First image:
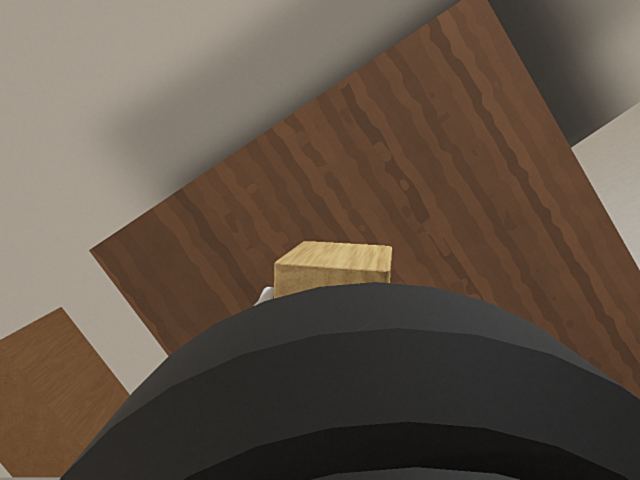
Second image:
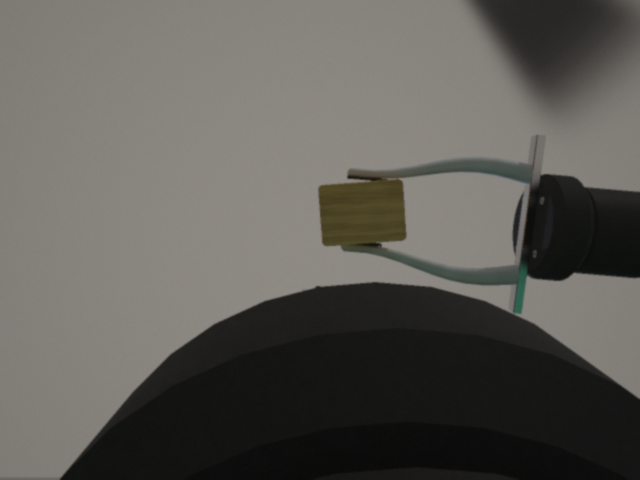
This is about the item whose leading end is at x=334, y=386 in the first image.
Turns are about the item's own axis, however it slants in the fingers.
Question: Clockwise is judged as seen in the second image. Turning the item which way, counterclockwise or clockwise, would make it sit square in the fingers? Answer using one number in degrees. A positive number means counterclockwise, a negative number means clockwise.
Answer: -9
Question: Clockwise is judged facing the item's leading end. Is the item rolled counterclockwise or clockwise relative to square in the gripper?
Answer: Counterclockwise
